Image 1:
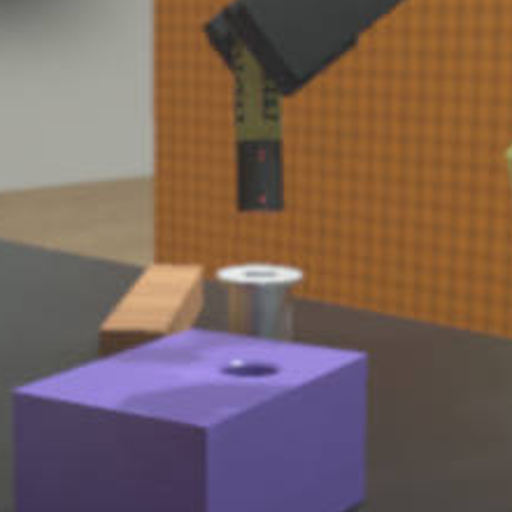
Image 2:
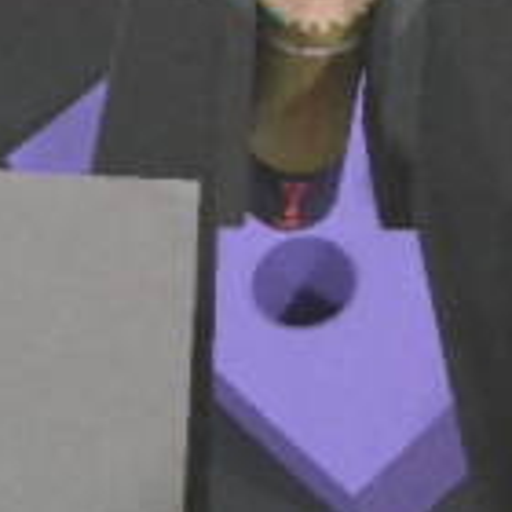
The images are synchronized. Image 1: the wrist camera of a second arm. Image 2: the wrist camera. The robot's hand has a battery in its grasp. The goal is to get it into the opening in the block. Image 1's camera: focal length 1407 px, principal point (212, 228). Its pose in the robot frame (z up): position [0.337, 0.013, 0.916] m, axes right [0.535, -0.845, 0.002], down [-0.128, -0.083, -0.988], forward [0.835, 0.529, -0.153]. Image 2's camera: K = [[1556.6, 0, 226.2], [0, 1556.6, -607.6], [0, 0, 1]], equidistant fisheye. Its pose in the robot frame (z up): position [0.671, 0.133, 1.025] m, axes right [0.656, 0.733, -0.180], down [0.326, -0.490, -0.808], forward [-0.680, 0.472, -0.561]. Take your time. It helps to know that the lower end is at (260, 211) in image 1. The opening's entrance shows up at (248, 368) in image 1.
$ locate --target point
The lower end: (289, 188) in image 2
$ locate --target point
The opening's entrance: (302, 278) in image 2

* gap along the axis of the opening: 34.2 mm

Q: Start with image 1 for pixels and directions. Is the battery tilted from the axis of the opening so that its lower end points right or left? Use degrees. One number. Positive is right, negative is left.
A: 2

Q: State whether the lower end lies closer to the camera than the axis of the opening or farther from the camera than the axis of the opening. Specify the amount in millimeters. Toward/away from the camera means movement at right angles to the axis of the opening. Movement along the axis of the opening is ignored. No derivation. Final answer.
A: 4.3 mm farther

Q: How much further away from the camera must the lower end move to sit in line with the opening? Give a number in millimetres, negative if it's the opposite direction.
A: -4.3
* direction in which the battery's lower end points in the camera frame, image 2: [-0.02, 0.80, 0.59]
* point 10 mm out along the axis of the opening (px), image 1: (249, 324)
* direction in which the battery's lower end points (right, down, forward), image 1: [0.02, 1.00, -0.05]
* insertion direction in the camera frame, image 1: [0.00, 0.99, 0.15]

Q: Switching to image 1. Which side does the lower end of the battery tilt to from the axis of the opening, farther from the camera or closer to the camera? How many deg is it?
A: 12° closer

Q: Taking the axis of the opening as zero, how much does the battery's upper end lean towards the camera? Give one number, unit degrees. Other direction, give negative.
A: -12
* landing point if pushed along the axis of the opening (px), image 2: (330, 301)
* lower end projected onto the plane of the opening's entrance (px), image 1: (259, 363)
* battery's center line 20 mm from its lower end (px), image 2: (300, 105)
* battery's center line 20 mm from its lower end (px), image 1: (258, 121)

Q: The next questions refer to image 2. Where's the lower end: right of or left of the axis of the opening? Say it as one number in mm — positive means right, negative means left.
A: 2.2

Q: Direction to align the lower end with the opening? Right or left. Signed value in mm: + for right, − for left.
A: -2.2

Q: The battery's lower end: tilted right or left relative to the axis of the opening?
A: left

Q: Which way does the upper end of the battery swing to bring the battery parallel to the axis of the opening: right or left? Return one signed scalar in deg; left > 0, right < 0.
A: 11
